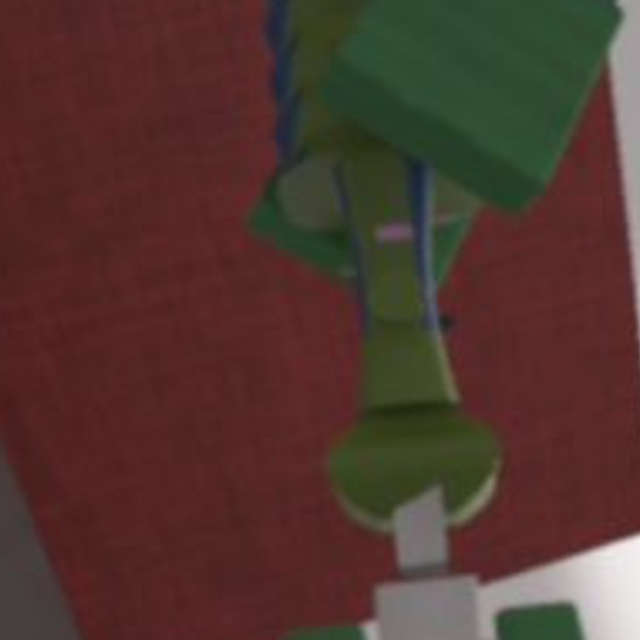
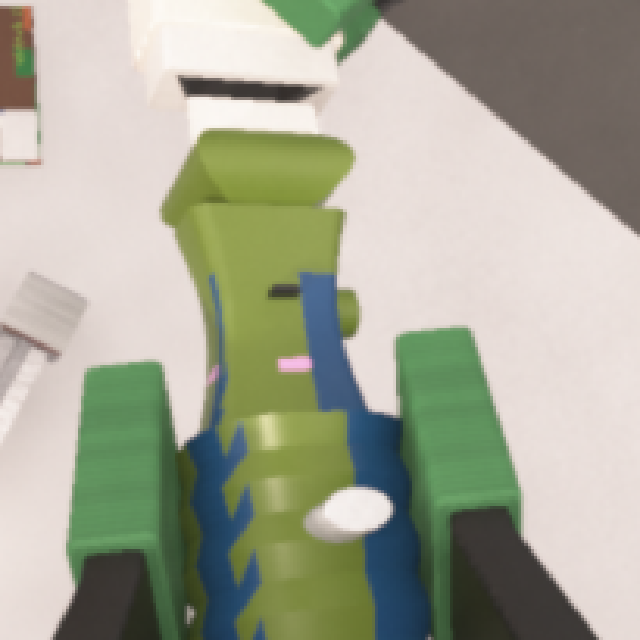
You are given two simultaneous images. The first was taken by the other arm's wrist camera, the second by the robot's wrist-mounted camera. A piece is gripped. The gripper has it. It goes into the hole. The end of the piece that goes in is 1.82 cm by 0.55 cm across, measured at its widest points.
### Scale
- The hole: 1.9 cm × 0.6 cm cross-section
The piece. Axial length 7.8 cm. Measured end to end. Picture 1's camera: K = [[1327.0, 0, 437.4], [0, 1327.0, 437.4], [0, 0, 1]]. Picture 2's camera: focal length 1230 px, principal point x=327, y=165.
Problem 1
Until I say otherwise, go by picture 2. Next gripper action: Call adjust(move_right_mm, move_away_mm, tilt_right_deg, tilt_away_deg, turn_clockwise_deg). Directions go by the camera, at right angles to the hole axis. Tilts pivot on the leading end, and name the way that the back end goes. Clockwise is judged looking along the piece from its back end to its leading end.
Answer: adjust(0.0, 0.0, 0, 0, 0)
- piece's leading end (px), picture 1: x=424, y=570
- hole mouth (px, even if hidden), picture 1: x=426, y=591
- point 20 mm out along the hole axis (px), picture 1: x=408, y=423
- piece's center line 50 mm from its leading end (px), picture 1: x=383, y=168
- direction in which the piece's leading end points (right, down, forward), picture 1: [0.10, 0.97, -0.20]
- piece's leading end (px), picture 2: x=246, y=110
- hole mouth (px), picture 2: x=244, y=95
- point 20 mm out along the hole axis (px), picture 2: x=260, y=225
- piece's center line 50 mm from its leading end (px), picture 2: x=290, y=469
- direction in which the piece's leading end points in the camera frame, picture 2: [-0.14, -0.88, 0.45]
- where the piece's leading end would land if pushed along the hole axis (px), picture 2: x=244, y=95
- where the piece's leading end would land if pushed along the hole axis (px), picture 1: x=426, y=591
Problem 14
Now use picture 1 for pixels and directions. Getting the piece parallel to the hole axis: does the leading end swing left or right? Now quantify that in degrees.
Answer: 0°
